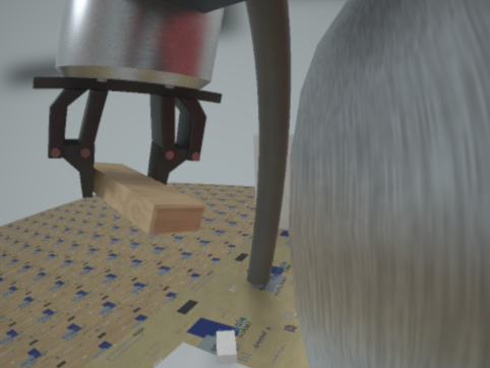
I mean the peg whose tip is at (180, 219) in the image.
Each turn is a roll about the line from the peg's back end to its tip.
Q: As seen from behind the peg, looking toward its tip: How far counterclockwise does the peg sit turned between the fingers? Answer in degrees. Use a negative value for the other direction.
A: 7
